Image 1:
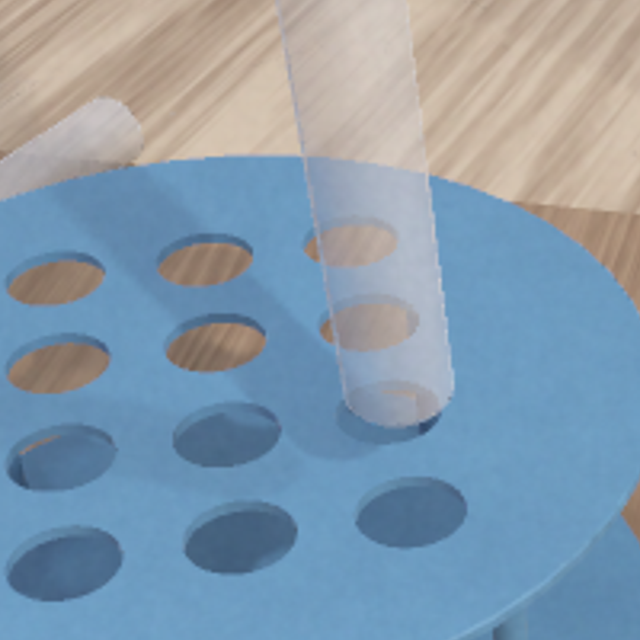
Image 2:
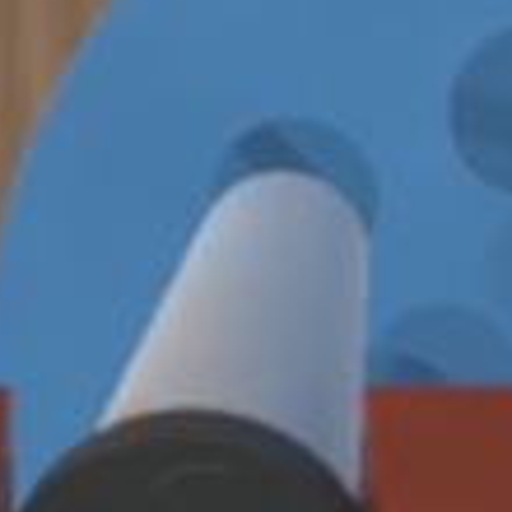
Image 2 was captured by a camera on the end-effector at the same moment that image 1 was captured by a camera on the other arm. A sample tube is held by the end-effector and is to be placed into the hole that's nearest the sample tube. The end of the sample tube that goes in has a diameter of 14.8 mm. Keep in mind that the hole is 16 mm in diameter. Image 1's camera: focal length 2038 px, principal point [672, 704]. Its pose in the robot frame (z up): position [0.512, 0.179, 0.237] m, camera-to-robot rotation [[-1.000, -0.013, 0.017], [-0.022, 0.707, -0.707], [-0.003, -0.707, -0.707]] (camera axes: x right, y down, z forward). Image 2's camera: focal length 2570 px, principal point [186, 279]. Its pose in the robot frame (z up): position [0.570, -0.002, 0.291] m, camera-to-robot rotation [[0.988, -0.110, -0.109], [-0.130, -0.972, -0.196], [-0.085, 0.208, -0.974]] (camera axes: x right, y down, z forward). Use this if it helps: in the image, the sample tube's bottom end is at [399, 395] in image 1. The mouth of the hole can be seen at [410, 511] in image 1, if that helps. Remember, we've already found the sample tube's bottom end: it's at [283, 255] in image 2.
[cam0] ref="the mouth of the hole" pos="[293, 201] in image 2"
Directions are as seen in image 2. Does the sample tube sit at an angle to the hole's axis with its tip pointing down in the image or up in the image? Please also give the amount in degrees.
3 degrees down

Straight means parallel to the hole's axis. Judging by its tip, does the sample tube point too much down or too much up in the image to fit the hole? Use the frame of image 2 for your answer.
down

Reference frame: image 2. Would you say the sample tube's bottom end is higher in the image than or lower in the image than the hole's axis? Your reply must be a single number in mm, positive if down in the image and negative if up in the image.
1.2

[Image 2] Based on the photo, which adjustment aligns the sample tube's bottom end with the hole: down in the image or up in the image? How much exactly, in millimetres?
1.2 mm up

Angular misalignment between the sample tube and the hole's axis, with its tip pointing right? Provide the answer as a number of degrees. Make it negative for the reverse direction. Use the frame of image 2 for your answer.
0
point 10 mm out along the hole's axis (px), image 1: [404, 455]
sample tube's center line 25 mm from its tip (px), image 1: [376, 240]
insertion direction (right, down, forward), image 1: [0.00, 0.71, 0.71]
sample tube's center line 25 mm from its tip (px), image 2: [270, 303]
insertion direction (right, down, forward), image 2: [0.08, -0.21, 0.97]
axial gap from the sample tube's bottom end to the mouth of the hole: 19.3 mm
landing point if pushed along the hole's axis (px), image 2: [293, 214]
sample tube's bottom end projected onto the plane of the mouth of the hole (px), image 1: [413, 506]

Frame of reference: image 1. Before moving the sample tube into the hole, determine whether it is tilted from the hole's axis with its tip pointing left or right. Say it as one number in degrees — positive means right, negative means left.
1
